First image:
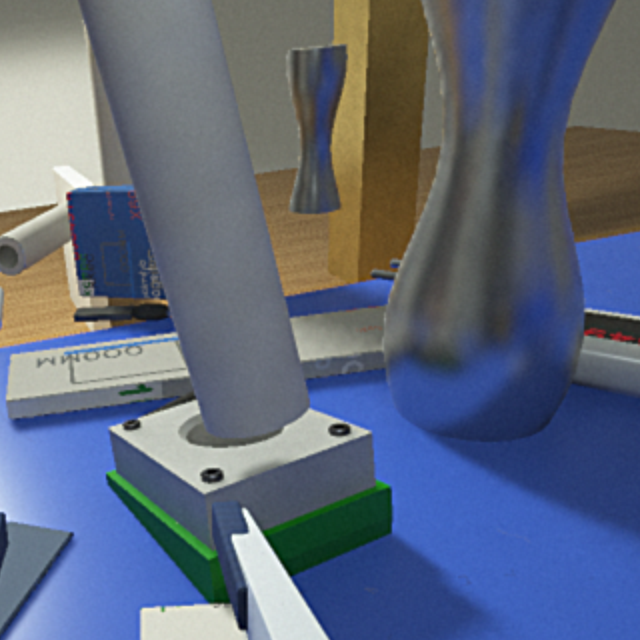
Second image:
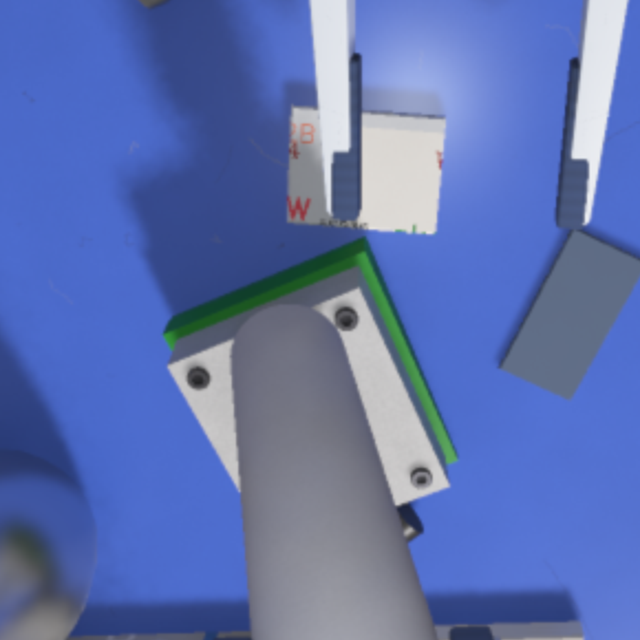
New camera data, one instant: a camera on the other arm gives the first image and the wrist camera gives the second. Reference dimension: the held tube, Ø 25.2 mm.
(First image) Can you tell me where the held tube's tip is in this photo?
(256, 413)
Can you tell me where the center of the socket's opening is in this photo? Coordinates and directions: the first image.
(233, 424)
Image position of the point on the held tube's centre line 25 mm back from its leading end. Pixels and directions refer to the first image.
(229, 313)
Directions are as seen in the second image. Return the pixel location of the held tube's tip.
(288, 358)
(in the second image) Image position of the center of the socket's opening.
(305, 439)
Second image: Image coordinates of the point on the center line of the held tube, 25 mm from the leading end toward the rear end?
(298, 409)
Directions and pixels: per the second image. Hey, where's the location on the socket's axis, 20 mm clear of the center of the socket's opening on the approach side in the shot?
(301, 482)
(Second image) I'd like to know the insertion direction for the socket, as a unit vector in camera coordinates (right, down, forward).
[-0.01, -0.50, 0.87]
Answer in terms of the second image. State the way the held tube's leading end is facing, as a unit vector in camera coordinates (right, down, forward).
[-0.15, -0.48, 0.87]
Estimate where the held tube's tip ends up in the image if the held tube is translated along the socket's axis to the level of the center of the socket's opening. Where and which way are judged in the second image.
(291, 334)
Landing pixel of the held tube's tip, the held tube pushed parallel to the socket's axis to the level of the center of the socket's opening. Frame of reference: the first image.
(262, 463)
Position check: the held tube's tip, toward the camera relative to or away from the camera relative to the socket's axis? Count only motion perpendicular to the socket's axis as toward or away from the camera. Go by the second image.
toward
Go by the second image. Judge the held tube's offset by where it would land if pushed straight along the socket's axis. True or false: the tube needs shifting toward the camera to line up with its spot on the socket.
False
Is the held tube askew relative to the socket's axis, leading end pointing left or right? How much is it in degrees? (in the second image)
left, 8 degrees
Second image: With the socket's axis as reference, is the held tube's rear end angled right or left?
right
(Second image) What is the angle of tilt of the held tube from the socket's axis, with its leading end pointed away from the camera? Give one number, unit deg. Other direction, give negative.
2
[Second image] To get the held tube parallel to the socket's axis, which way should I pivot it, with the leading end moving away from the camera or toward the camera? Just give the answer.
toward
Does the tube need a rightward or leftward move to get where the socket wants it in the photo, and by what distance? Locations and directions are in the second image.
Rightward, 6 mm
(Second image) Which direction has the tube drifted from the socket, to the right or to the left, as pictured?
It has drifted to the left.
